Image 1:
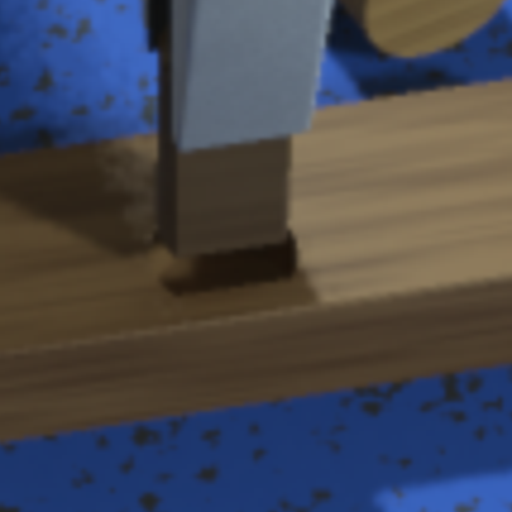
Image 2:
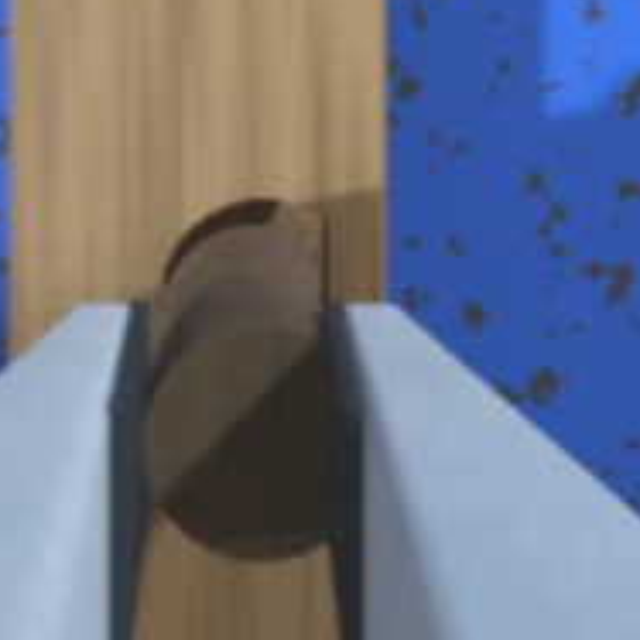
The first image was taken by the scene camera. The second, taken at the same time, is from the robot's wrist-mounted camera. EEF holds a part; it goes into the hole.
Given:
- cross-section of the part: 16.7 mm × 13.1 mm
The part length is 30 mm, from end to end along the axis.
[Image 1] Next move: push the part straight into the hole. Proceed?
Yes. It's lined up and straight, so push it straight in.
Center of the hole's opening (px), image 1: [223, 253]
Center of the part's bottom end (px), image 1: [222, 222]
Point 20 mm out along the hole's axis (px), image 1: [226, 143]
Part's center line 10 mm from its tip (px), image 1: [223, 167]
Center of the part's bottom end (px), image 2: [255, 320]
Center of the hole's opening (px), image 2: [263, 302]
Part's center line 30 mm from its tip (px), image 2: [261, 443]
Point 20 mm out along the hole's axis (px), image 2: [267, 373]
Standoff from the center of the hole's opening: 4.9 mm
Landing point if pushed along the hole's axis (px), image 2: [254, 304]
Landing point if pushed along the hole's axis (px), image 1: [221, 249]
